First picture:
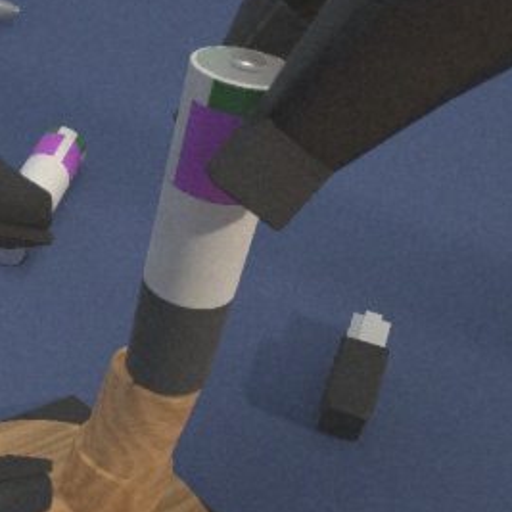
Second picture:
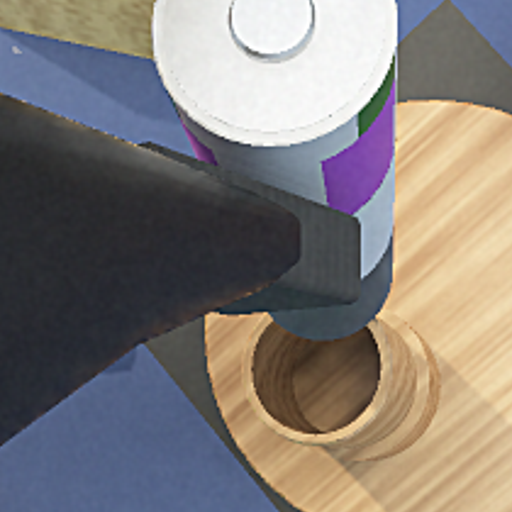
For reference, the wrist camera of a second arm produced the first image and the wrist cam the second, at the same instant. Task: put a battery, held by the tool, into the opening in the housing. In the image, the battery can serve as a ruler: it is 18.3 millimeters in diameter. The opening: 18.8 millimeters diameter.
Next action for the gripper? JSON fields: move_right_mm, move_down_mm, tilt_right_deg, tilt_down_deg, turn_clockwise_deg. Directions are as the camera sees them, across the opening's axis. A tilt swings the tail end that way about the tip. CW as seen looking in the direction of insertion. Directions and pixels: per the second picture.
{"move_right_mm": -3.1, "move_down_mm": 11.7, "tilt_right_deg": -9, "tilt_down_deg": 6, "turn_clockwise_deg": 0}
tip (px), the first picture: (166, 368)
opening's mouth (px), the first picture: (157, 371)
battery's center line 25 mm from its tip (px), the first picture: (191, 271)
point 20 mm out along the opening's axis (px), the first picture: (187, 299)
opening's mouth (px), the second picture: (315, 367)
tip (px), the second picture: (323, 273)
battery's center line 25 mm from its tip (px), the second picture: (310, 209)
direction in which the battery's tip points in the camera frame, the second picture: [0.06, 0.11, 0.99]
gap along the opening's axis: 8.5 mm
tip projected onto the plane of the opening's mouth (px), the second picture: (337, 283)
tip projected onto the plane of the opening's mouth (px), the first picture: (153, 399)
